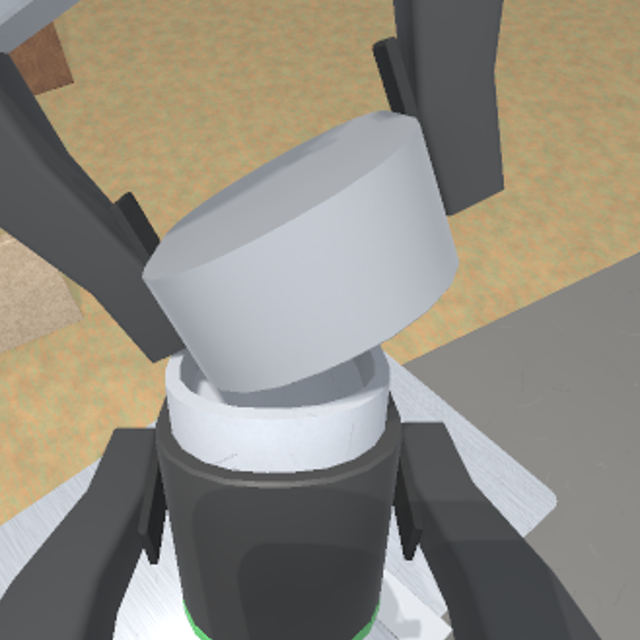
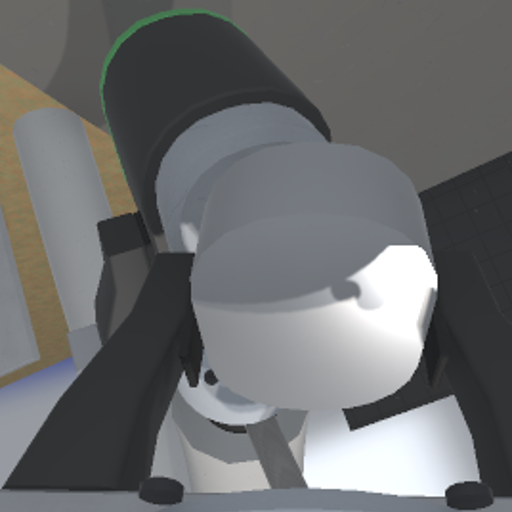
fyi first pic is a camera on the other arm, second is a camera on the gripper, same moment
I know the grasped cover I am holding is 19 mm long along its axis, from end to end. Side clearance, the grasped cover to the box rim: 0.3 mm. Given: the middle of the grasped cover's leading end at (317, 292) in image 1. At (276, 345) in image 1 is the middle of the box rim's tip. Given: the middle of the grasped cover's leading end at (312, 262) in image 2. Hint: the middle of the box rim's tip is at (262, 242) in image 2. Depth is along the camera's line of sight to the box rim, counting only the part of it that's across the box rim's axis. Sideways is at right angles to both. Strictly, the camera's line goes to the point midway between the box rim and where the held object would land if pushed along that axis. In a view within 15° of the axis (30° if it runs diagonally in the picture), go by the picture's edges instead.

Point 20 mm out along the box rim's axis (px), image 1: (274, 233)
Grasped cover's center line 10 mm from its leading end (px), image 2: (312, 298)
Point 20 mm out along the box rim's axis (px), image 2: (299, 303)
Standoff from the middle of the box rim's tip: 10.1 mm
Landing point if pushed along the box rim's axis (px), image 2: (293, 234)
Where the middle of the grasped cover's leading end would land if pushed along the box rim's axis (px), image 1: (316, 345)

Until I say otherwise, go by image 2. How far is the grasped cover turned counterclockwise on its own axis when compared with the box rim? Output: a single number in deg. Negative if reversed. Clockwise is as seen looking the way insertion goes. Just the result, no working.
0

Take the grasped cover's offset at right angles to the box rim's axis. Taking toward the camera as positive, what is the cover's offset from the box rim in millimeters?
-3.2 mm

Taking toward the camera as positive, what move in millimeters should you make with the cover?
3.2 mm

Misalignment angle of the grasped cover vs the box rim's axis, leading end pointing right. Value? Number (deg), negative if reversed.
24

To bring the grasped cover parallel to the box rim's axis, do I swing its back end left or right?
Right

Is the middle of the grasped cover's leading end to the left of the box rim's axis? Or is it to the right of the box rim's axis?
Right

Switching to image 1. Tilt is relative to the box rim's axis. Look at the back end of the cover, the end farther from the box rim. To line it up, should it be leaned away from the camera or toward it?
Away

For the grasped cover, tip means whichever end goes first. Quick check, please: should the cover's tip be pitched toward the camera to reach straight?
Yes
